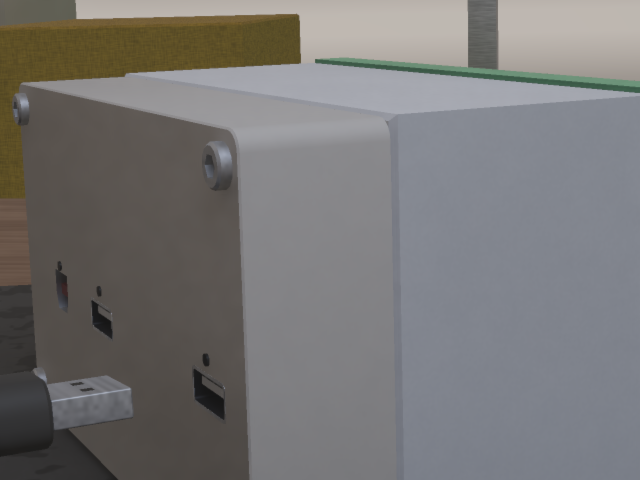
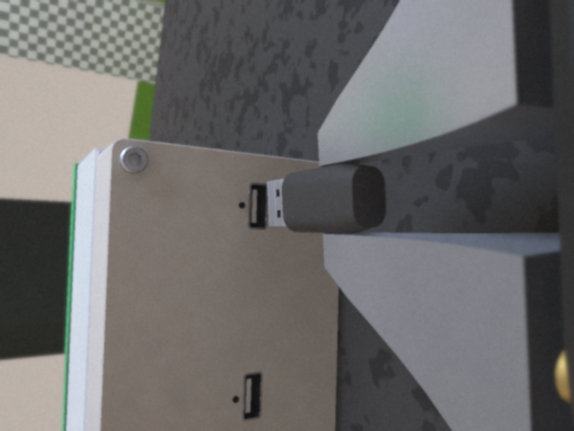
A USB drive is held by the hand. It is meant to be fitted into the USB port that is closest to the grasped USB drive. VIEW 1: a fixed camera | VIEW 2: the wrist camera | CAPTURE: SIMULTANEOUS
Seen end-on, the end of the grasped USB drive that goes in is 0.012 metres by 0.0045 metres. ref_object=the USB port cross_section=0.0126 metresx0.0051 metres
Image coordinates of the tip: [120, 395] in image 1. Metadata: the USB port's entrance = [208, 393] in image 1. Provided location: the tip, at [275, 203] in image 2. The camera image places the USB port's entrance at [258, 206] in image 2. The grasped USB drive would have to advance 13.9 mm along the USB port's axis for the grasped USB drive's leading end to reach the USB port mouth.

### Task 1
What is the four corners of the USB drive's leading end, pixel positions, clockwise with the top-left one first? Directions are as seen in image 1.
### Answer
[107, 374], [132, 387], [134, 418], [110, 403]
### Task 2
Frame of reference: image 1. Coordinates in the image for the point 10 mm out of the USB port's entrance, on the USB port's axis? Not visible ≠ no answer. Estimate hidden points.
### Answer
[146, 404]
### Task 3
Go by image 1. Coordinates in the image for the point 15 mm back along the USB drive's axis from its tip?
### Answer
[20, 412]
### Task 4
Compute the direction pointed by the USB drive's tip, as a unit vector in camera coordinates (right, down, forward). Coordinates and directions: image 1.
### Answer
[0.90, -0.10, 0.42]
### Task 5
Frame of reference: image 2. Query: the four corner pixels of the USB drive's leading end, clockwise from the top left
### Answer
[266, 181], [281, 181], [283, 225], [269, 226]
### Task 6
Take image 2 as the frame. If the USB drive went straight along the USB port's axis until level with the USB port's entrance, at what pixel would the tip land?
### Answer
[252, 205]
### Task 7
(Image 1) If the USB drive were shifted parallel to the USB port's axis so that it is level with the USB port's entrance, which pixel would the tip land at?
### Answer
[208, 382]
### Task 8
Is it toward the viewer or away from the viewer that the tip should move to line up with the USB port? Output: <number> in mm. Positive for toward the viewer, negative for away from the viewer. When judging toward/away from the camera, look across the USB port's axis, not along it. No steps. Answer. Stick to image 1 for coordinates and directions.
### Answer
-1
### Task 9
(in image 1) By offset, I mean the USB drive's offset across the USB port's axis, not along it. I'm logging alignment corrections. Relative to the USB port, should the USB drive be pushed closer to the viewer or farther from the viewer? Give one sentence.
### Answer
It should be pushed farther from the viewer.
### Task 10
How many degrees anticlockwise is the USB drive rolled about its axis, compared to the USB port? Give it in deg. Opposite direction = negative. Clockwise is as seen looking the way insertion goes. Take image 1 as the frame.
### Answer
5
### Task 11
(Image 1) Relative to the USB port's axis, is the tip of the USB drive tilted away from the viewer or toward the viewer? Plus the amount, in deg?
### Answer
0°
